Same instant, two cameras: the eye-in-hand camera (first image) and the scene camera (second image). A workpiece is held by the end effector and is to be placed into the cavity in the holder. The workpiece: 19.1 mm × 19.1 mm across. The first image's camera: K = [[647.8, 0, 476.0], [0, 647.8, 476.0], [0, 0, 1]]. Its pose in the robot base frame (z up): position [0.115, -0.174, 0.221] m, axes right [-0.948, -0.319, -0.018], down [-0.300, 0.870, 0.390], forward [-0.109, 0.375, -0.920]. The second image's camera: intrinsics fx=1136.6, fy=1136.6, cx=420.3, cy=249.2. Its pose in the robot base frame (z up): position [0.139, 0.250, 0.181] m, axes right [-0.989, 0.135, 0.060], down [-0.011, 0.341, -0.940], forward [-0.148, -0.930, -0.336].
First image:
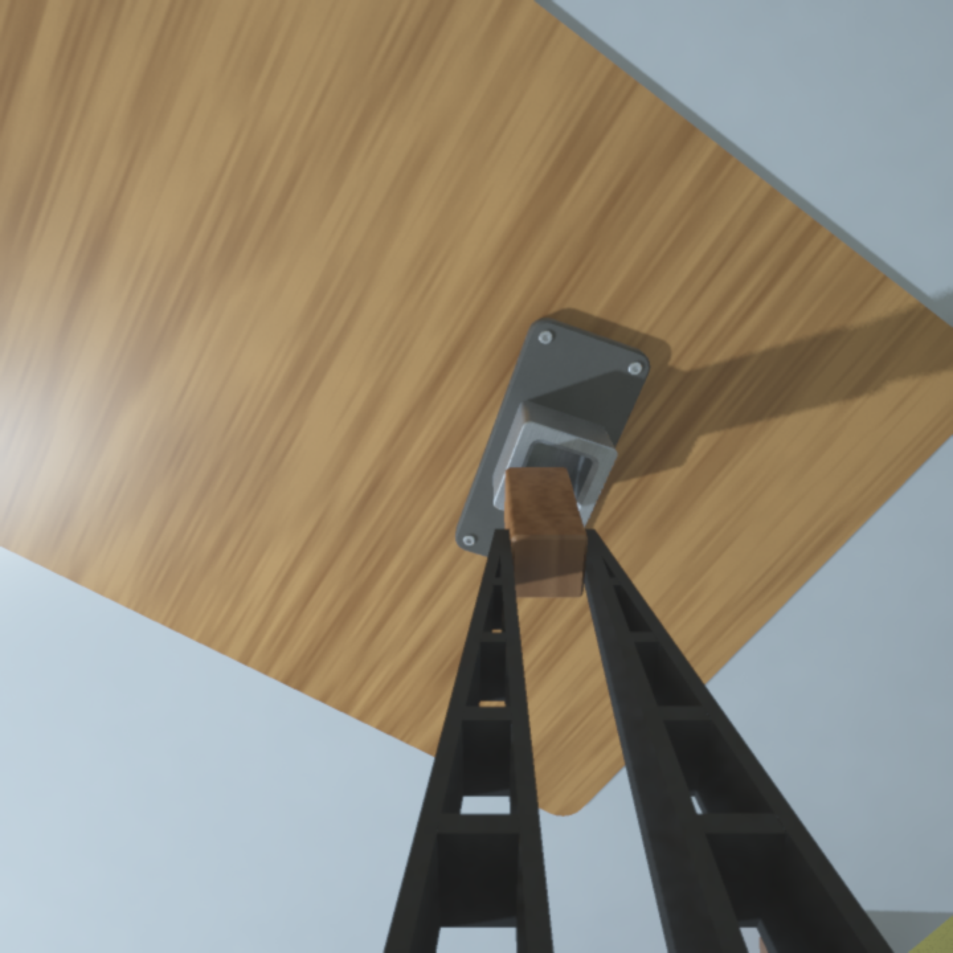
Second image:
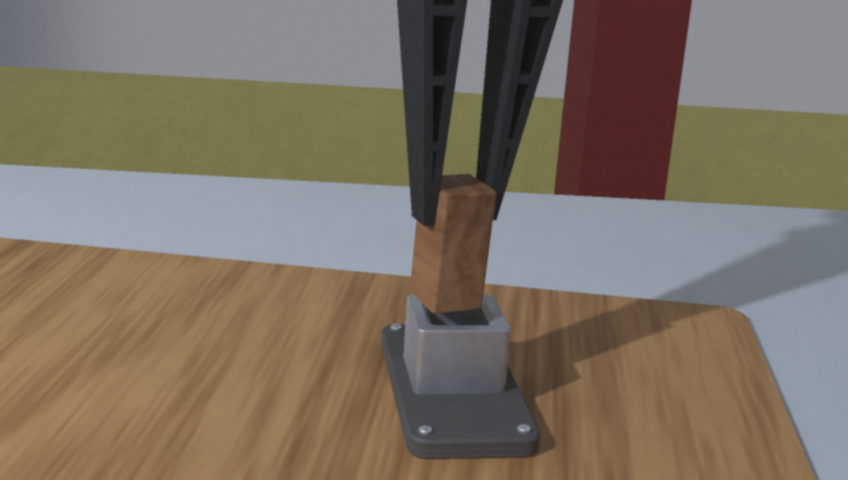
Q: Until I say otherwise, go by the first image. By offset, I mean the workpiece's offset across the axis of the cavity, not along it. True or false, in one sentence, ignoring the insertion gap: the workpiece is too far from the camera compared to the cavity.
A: True, it is too far from the camera.
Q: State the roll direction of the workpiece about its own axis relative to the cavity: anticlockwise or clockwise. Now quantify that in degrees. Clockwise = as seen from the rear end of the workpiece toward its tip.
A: Anticlockwise, 18.6 deg
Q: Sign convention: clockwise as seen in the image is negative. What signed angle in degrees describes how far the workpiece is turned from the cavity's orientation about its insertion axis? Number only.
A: 18.6
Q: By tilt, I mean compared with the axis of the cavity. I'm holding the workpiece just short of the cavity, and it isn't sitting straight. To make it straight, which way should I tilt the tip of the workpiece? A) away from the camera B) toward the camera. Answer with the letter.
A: A
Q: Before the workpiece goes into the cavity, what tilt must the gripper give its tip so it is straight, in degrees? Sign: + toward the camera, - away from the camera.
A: -2.8°
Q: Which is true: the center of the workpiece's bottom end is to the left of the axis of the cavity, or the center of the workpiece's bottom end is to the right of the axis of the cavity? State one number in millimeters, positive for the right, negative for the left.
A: -7
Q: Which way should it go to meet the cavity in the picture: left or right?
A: Right
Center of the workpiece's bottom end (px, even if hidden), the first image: (535, 494)
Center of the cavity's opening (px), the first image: (554, 479)
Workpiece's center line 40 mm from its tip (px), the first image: (547, 565)
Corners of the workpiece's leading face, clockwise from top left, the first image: (507, 468), (564, 468), (561, 518), (506, 518)
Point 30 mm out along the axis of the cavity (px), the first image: (564, 522)
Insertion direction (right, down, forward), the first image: [0.02, -0.39, 0.92]
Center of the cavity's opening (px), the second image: (457, 312)
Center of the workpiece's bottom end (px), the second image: (445, 300)
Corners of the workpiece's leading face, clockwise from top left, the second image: (410, 292), (455, 287), (480, 308), (433, 314)
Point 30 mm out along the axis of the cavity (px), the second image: (464, 229)
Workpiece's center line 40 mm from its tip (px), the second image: (457, 188)
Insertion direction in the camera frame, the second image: [-0.06, 0.94, 0.34]
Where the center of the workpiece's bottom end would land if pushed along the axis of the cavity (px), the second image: (443, 316)
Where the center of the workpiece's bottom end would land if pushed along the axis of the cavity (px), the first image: (533, 486)
